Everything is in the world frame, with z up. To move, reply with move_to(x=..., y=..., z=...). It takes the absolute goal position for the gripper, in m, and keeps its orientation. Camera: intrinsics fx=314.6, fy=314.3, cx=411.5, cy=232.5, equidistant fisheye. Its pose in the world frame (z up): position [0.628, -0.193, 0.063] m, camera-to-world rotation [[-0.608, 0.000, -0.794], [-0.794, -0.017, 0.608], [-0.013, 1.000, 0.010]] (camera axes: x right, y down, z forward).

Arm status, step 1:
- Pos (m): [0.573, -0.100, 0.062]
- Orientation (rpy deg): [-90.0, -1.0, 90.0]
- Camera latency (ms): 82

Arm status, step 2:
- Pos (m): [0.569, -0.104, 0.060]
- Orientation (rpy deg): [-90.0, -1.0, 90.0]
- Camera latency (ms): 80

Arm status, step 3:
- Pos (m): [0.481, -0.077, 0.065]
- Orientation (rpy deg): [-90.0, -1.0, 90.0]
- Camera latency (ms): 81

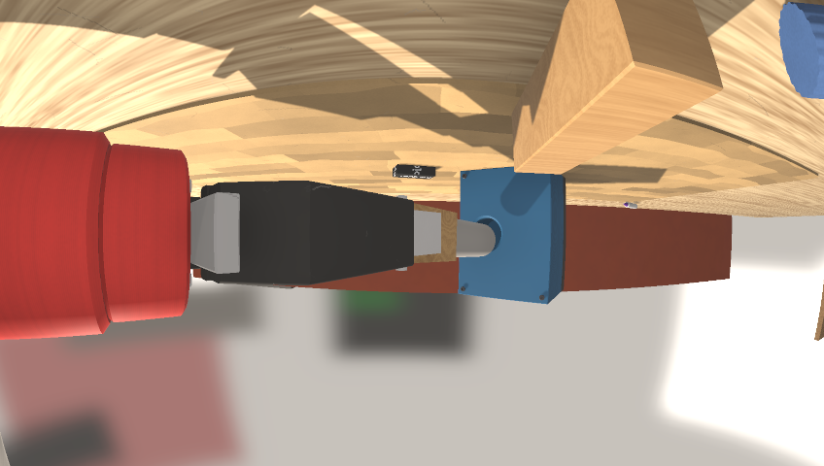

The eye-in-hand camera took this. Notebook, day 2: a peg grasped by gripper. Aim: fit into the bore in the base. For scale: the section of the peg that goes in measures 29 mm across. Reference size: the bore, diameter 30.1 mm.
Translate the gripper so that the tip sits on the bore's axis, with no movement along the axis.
move_to(x=0.481, y=-0.077, z=0.060)

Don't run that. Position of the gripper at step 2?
[0.569, -0.104, 0.060]
